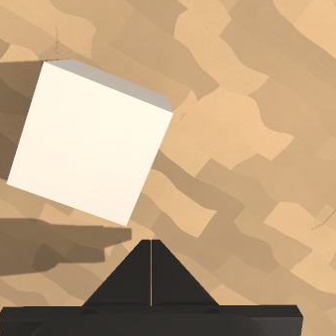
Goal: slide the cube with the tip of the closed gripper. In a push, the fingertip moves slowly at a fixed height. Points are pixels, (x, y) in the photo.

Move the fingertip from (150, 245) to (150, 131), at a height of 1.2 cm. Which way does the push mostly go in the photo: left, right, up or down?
up

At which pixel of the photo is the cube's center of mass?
(97, 134)

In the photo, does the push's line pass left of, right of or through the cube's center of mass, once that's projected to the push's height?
Right of it

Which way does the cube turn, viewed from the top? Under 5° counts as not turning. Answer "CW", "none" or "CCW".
CCW
